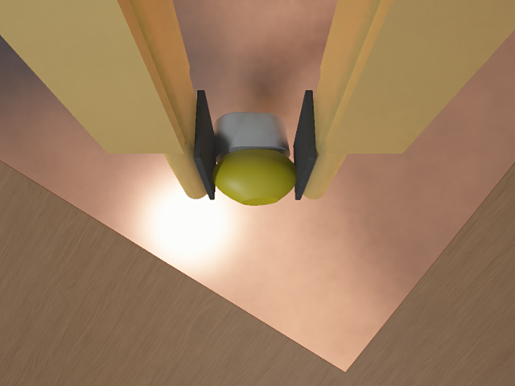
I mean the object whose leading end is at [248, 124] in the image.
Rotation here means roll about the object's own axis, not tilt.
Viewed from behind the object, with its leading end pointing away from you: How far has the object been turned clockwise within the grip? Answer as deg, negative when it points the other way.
+15
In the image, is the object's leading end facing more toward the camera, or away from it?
Away
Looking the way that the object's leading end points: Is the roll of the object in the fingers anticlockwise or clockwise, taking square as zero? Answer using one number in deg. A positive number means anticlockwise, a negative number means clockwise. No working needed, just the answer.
-15
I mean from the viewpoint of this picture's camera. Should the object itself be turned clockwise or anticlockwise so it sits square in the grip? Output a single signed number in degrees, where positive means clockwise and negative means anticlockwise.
-15
